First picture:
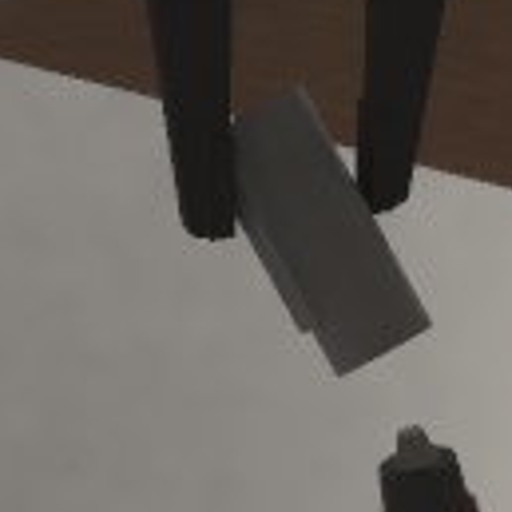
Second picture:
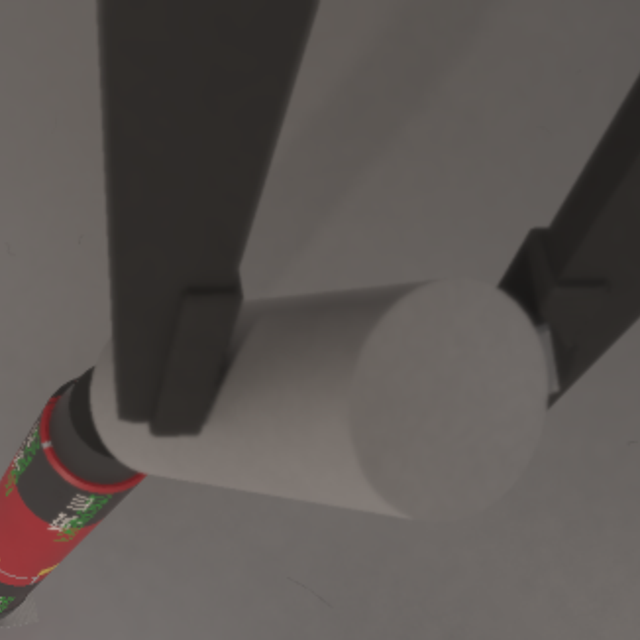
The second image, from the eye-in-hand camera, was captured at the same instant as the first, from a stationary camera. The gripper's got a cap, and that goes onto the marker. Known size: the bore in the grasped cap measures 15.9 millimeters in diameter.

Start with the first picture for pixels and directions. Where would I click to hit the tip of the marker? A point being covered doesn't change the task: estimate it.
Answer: [410, 430]
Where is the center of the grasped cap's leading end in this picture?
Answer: [385, 351]
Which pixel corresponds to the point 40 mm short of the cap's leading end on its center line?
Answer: [271, 145]
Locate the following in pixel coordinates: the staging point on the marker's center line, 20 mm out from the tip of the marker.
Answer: [386, 322]
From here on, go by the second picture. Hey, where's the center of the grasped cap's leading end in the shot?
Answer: [163, 393]
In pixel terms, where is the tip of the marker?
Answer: [131, 393]
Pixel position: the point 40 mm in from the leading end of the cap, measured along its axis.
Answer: [394, 400]
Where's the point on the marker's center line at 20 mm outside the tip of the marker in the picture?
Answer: [183, 327]
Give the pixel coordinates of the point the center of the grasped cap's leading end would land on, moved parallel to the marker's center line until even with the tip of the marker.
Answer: [131, 431]
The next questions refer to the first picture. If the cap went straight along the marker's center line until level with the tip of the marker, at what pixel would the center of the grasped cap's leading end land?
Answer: [401, 422]
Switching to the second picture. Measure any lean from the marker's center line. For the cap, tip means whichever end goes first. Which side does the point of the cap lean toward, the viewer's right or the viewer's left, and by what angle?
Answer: The viewer's left, 11°
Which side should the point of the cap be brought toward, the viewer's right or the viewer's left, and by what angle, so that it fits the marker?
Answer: The viewer's right, 11°
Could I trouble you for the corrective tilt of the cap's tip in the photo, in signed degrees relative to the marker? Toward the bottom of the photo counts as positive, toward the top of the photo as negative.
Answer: +21°
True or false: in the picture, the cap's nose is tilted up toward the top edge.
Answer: True
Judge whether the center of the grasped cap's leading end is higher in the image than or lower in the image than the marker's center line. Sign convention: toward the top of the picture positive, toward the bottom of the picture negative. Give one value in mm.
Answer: -5.0
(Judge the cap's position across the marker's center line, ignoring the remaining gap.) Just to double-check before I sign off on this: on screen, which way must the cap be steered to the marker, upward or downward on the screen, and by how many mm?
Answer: Upward, 5.0 mm
